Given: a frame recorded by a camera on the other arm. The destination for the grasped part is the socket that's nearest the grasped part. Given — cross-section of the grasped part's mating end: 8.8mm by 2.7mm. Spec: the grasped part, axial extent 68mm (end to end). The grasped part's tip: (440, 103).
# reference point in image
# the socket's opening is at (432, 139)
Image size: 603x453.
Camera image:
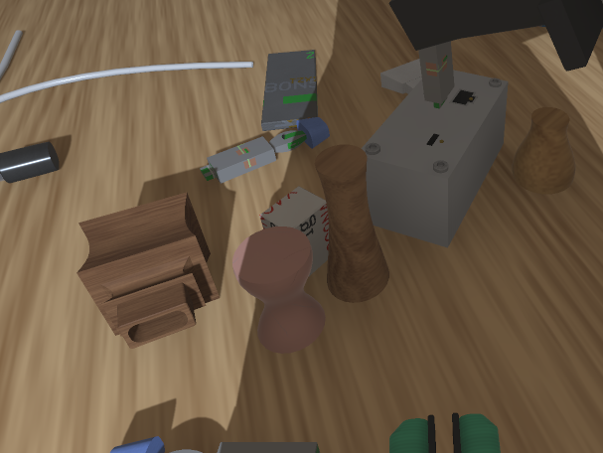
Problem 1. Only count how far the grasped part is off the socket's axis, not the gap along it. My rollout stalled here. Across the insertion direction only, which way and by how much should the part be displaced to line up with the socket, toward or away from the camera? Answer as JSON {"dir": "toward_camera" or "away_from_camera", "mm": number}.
{"dir": "toward_camera", "mm": 5}

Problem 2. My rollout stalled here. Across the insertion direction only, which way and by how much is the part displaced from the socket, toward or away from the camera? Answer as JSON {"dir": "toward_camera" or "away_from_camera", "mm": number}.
{"dir": "away_from_camera", "mm": 5}

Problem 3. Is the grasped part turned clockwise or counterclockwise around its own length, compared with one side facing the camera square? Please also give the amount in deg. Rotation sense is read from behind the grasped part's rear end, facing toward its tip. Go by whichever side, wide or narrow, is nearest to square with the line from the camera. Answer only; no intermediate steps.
clockwise, 27.1°

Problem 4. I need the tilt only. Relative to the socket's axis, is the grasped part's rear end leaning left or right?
left

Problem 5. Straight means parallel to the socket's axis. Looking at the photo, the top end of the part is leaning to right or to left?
left

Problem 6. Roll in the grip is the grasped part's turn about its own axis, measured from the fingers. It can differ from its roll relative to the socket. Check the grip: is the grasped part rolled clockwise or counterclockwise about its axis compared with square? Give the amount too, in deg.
0.0°
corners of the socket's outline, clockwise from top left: (433, 133), (439, 134), (432, 145), (425, 144)
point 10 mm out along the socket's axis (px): (432, 121)
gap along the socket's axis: 17 mm
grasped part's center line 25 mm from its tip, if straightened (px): (440, 53)
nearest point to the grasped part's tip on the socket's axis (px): (432, 109)
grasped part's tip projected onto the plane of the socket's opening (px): (441, 132)
